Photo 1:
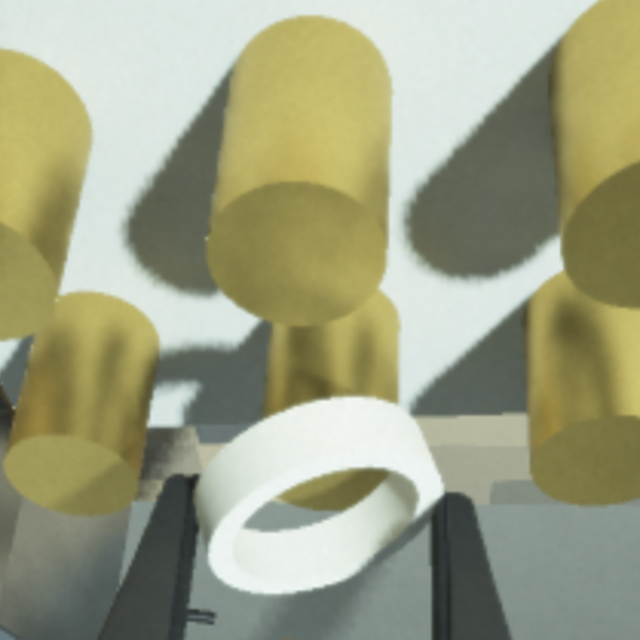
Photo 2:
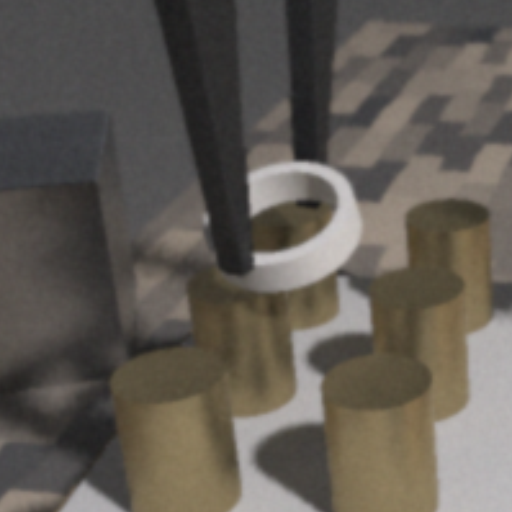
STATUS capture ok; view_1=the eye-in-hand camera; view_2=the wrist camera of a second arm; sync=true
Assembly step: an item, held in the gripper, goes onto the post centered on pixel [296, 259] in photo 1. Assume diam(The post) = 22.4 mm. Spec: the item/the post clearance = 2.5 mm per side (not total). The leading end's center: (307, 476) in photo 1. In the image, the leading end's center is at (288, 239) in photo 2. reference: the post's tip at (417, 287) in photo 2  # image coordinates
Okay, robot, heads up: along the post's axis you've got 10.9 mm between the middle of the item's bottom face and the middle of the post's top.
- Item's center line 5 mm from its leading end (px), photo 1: (317, 505)
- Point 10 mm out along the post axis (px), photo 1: (291, 319)
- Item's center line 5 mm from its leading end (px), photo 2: (283, 223)
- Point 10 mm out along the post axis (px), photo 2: (414, 248)
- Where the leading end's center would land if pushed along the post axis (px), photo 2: (293, 281)
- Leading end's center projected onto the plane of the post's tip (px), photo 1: (311, 417)
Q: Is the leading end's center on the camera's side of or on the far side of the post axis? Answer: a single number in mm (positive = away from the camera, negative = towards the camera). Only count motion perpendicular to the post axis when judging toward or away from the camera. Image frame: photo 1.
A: 29.4
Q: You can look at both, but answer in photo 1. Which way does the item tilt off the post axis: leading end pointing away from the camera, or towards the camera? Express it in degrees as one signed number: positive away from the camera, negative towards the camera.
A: -1
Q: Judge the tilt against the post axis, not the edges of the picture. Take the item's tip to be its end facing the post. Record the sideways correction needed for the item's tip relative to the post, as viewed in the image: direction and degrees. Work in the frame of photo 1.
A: Right, 20°
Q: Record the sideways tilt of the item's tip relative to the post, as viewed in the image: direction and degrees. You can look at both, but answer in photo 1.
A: Left, 20°
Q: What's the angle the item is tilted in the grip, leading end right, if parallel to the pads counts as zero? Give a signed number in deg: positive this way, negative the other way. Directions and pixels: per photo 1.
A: -20
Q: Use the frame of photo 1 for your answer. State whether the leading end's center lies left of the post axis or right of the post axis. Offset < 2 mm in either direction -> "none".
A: Right
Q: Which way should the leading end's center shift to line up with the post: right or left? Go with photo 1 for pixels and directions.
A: Left
